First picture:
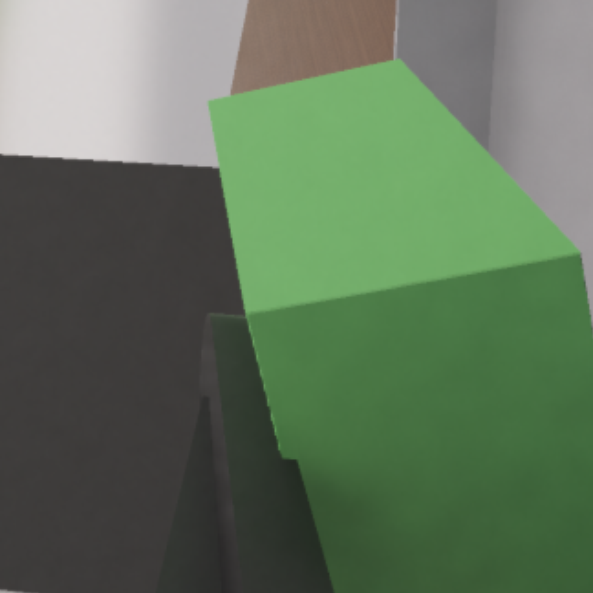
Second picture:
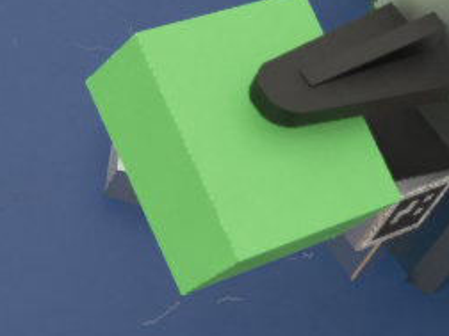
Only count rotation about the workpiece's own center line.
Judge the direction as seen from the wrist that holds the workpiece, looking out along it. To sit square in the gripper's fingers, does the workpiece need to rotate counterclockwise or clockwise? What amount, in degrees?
18 deg clockwise

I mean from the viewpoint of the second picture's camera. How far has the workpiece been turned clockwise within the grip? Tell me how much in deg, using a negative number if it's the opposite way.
+18

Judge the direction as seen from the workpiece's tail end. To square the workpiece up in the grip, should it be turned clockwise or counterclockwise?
Clockwise
